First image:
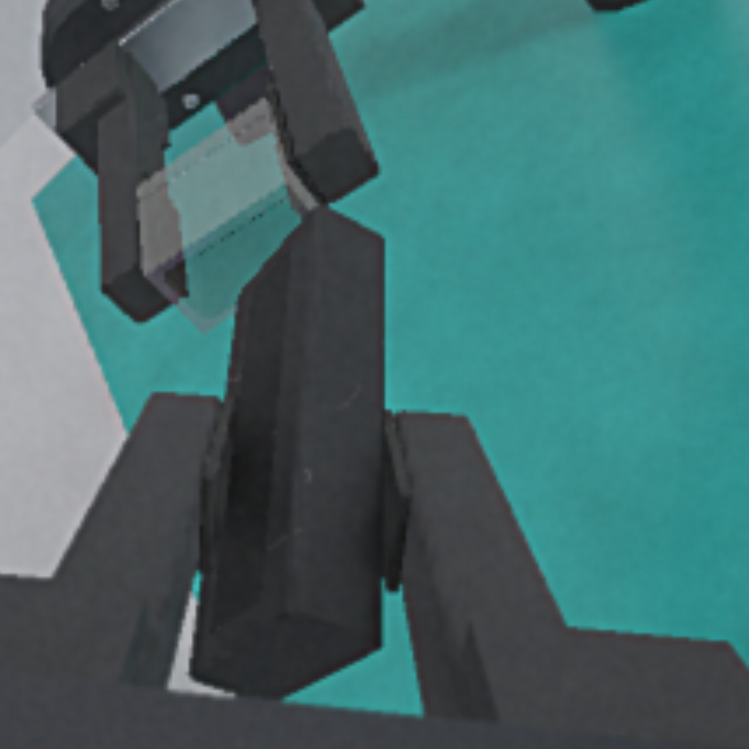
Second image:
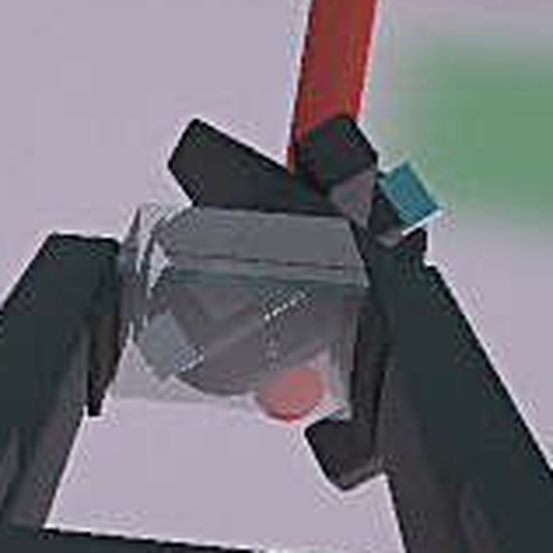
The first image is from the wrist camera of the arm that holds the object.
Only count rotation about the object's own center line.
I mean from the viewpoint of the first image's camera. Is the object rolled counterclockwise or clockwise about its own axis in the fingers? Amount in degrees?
clockwise, 30 degrees
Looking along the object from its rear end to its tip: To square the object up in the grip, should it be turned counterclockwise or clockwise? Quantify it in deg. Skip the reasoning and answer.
counterclockwise, 30 degrees
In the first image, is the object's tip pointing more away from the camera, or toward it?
away
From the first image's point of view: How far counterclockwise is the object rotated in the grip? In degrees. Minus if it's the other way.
-30
